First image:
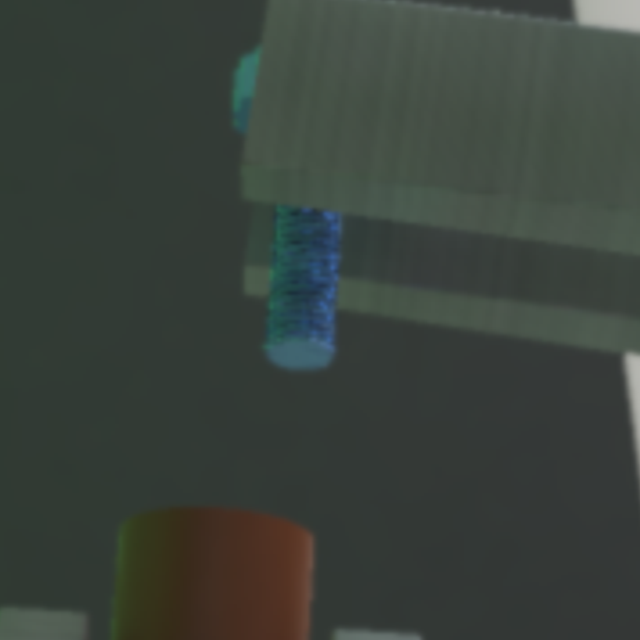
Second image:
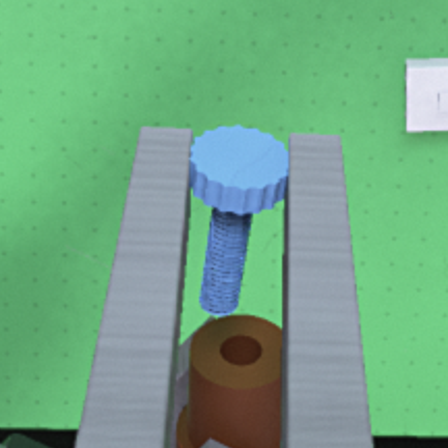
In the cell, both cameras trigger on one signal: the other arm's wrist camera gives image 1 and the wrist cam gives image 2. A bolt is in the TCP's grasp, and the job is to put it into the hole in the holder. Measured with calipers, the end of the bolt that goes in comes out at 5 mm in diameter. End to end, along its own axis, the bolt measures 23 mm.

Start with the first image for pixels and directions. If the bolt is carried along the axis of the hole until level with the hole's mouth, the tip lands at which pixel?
[288, 527]

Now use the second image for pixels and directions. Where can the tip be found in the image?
[218, 302]

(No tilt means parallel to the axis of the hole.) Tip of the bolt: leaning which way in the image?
Left

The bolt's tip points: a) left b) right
a

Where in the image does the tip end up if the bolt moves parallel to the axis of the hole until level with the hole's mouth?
[215, 377]

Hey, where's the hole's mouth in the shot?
[241, 350]

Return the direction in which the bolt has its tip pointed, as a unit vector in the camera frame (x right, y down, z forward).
[-0.15, 0.85, 0.50]

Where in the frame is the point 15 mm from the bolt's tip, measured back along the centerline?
[232, 208]

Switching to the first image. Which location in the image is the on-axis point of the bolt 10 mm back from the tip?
[306, 231]

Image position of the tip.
[298, 355]

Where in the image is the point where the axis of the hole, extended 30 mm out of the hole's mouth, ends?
[245, 148]

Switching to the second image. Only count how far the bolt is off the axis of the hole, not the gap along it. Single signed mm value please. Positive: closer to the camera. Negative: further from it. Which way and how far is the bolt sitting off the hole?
5

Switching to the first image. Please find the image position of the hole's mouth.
[217, 536]

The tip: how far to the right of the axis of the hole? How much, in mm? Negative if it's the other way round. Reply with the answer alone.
5

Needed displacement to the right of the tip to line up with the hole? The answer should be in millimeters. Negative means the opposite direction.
-5
